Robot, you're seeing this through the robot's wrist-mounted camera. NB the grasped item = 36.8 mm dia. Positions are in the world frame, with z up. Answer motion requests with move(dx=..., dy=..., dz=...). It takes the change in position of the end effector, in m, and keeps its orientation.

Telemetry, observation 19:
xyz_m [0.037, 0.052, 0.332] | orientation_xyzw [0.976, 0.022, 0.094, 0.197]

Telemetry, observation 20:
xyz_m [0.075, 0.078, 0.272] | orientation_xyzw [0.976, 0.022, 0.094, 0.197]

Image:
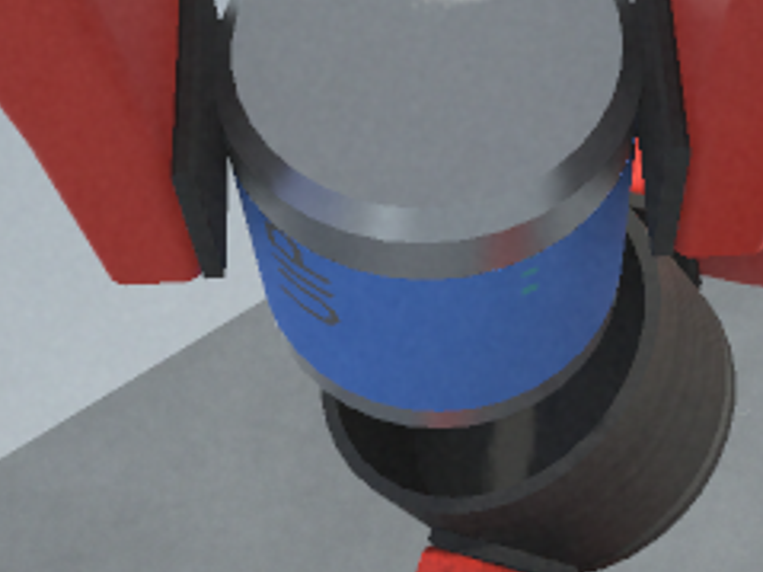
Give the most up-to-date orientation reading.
[0.976, 0.022, 0.094, 0.197]
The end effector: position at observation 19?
[0.037, 0.052, 0.332]
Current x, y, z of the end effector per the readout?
[0.075, 0.078, 0.272]
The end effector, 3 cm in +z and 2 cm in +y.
move(dx=0.000, dy=0.020, dz=0.030)
